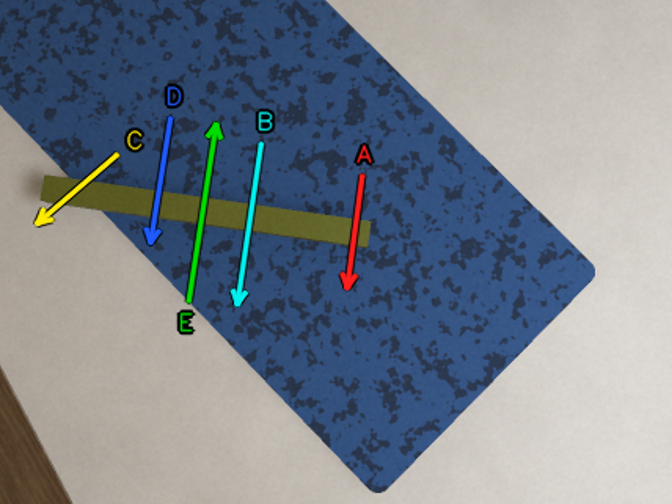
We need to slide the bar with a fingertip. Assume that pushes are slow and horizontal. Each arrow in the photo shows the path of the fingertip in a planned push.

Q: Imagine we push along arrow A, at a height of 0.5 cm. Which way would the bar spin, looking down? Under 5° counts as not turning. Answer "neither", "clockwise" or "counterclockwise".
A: clockwise
